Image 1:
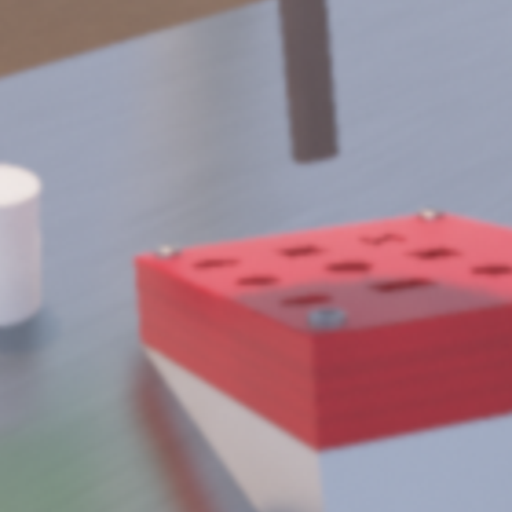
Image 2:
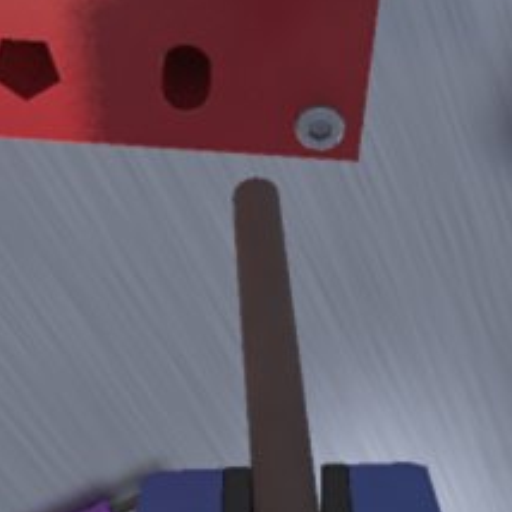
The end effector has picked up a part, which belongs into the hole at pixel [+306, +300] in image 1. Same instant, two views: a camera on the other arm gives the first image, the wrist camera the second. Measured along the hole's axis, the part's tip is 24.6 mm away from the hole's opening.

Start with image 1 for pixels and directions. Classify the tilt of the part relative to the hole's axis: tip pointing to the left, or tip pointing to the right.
Right

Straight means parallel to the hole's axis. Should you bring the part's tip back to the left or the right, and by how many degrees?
The left, 2°

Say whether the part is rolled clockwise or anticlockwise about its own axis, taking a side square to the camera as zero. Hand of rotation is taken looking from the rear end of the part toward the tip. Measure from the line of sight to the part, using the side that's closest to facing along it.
Anticlockwise

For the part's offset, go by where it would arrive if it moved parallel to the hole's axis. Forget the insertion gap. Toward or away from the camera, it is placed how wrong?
Too much toward the camera

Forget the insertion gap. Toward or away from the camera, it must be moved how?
Away from the camera

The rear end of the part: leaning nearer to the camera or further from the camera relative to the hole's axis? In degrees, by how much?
7° nearer

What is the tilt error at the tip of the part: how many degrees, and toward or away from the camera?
7° away from the camera

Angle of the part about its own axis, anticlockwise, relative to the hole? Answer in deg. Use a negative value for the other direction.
5

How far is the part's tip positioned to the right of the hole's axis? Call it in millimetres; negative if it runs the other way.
3
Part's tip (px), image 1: [315, 159]
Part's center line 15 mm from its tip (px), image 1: [307, 64]
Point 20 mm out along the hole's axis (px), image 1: [299, 181]
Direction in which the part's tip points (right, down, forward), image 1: [0.12, 0.94, 0.30]
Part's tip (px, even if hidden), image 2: [255, 205]
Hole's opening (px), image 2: [185, 79]
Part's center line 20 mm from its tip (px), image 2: [269, 343]
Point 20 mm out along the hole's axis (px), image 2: [170, 163]
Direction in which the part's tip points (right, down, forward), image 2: [-0.09, -0.57, 0.82]
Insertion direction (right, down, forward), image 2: [-0.01, -0.50, 0.87]
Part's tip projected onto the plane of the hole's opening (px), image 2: [260, 95]
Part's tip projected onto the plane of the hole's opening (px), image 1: [323, 312]

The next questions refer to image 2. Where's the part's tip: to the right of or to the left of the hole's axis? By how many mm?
9 mm right

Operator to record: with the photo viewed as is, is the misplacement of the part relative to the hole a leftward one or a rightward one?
Rightward
